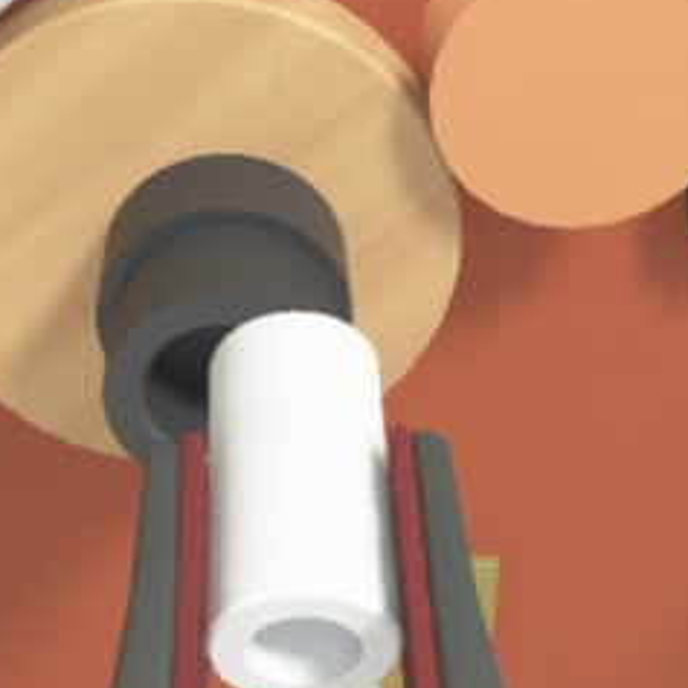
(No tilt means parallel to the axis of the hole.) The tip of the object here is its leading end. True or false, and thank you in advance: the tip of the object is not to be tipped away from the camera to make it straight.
False
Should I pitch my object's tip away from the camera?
Yes.
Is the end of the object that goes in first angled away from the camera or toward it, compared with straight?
toward
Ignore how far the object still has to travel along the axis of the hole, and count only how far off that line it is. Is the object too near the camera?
Yes
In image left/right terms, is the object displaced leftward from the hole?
No
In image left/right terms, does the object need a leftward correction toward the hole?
Yes
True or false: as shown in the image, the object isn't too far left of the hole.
True
